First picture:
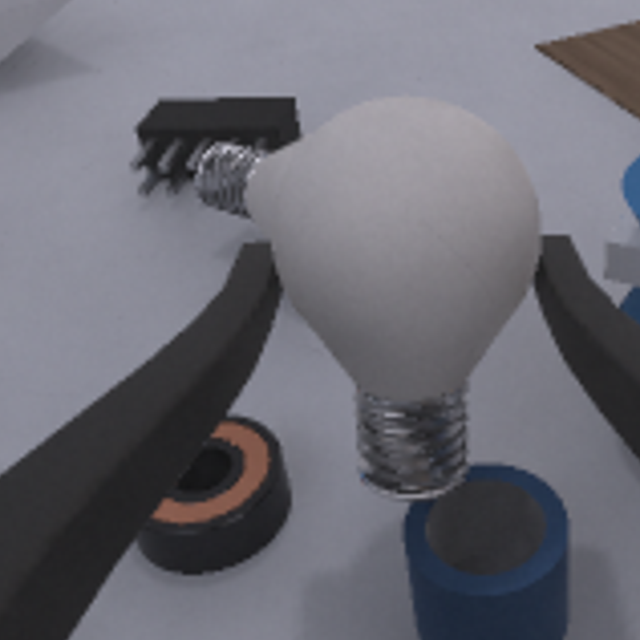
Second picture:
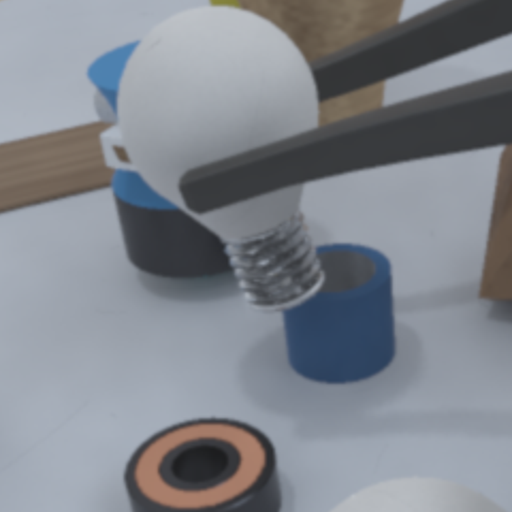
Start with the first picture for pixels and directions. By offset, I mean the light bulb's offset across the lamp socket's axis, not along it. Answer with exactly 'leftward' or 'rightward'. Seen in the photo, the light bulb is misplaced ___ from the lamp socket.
leftward
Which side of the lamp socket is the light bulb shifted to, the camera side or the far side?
The far side, 10 mm.
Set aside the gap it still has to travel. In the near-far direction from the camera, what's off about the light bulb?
It's too far from the camera.
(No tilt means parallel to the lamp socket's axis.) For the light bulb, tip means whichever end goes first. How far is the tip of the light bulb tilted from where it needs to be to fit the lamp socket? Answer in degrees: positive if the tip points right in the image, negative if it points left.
-4°
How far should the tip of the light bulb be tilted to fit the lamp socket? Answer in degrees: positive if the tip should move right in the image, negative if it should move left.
+4°
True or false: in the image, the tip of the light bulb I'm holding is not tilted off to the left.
False
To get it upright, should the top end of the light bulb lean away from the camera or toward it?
toward
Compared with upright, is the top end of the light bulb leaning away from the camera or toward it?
away
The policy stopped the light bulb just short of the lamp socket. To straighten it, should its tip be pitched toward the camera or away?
Its tip should be pitched away from the camera.
